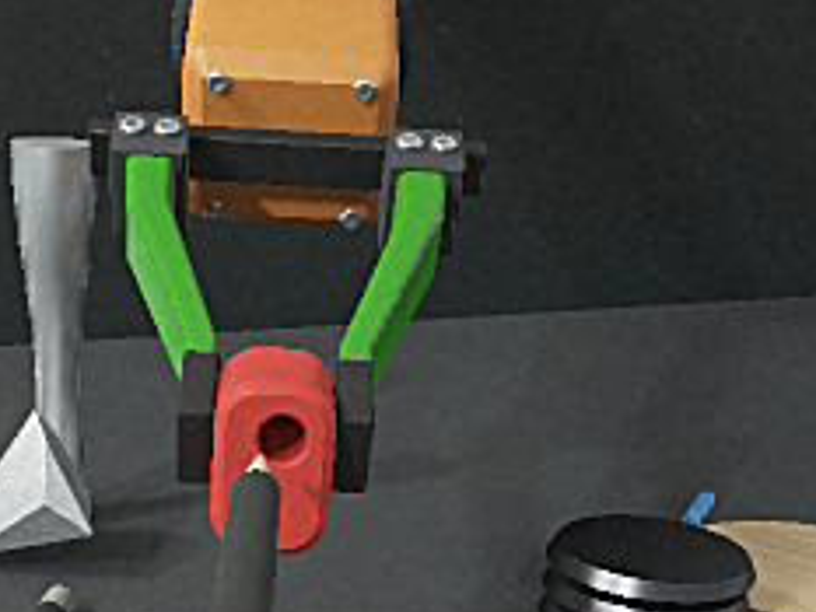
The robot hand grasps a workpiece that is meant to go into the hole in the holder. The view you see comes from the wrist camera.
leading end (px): [260, 457]
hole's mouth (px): [282, 440]
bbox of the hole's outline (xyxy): [257, 416, 307, 464]
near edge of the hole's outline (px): [283, 416]
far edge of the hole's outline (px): [281, 464]
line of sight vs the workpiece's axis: 17.9°
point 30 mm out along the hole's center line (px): [282, 496]
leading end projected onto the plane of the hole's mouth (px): [261, 438]
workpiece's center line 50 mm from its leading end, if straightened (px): [255, 565]
